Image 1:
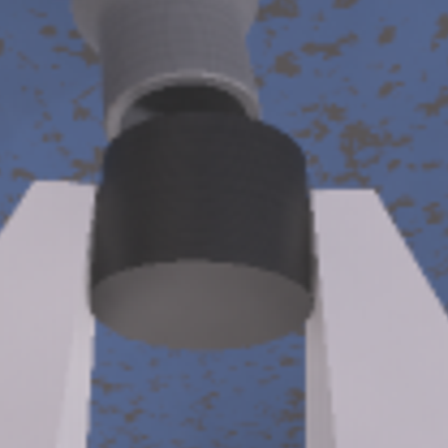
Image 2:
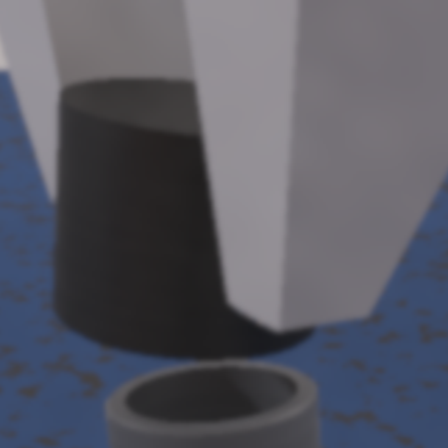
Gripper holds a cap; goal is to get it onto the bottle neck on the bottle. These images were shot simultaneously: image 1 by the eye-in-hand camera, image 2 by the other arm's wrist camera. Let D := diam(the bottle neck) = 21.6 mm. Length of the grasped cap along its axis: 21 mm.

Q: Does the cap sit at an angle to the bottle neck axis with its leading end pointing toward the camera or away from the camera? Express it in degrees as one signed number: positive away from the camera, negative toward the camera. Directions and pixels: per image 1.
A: -4

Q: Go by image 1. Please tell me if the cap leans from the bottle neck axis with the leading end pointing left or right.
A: Right

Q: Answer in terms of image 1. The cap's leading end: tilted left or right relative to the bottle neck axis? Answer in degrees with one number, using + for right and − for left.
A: 8

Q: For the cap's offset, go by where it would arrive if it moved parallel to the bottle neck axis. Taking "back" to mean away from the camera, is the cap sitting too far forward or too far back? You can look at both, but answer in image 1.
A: too far forward

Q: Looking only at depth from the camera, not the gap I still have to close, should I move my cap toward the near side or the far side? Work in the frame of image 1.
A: Toward the far side.

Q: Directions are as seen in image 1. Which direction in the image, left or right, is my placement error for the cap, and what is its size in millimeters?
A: Right, 2.0 mm

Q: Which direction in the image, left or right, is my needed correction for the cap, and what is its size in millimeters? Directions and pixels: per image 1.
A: Left, 2.0 mm
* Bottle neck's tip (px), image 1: (183, 126)
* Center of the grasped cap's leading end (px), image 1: (204, 167)
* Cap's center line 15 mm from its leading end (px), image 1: (201, 266)
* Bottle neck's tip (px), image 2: (211, 392)
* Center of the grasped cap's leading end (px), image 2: (186, 313)
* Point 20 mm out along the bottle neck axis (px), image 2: (195, 200)
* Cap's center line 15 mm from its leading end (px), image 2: (197, 168)
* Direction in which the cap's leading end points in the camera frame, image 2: [-0.12, 0.92, 0.37]
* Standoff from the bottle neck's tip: 8.3 mm
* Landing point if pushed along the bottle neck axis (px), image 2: (193, 390)
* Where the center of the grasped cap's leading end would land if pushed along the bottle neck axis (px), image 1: (197, 120)

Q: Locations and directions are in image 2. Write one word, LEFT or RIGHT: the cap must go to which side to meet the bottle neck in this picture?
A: RIGHT

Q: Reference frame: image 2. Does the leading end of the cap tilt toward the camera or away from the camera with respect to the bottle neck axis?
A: Away
